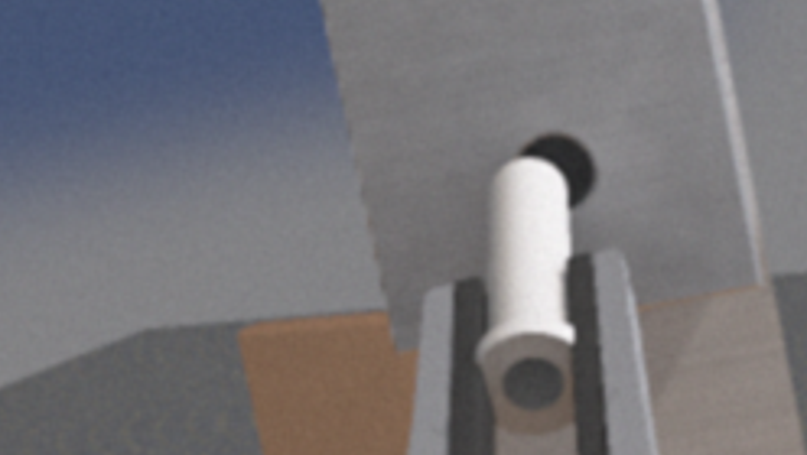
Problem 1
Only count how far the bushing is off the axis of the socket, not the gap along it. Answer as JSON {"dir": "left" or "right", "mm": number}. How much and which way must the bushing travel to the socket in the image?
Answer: {"dir": "right", "mm": 2.1}
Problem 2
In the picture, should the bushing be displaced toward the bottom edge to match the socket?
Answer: No
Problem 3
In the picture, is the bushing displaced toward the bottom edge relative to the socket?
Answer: Yes
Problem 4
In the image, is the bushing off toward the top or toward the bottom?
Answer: Bottom
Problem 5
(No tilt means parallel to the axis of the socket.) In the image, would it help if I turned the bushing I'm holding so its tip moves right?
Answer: Yes
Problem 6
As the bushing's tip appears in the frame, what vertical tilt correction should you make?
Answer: Tip tilted down
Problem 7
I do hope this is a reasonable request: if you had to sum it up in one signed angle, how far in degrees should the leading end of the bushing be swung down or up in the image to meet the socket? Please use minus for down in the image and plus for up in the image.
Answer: -18°
